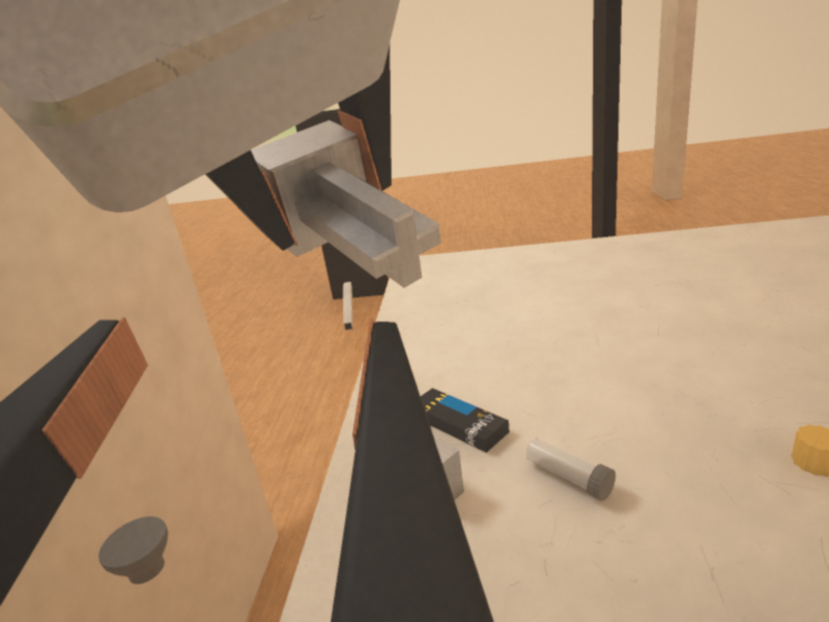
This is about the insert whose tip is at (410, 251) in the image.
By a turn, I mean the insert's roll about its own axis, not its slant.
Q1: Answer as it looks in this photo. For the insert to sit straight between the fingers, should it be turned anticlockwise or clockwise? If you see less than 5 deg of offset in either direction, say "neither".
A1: anticlockwise
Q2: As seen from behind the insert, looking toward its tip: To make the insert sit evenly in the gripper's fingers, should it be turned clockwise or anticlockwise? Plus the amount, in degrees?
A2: 7 deg clockwise
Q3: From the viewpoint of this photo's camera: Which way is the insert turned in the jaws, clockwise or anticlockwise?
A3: clockwise
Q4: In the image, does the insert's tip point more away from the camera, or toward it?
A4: toward
